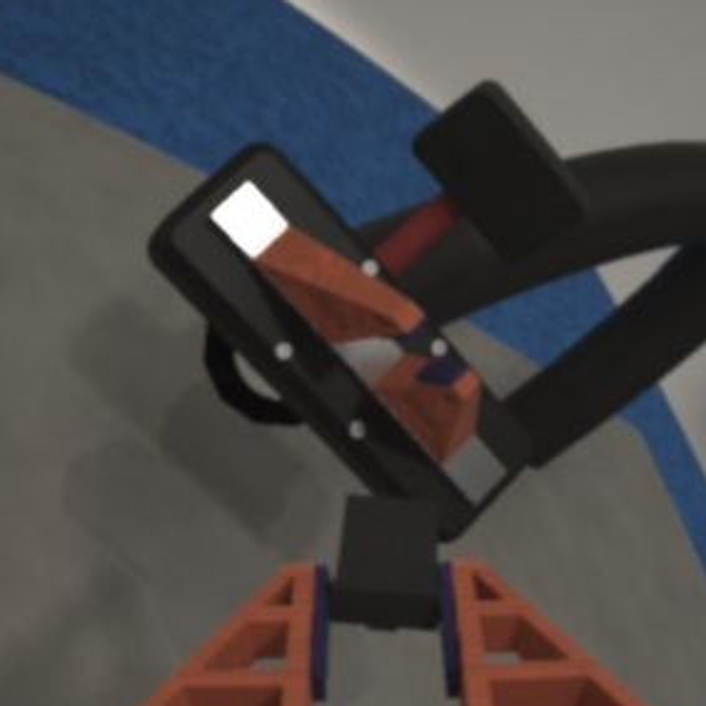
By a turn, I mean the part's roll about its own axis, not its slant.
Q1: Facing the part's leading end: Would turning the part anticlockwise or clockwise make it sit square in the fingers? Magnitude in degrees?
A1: clockwise, 6°
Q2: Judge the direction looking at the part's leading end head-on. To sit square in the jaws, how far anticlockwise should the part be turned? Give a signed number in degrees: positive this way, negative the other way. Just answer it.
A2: -6
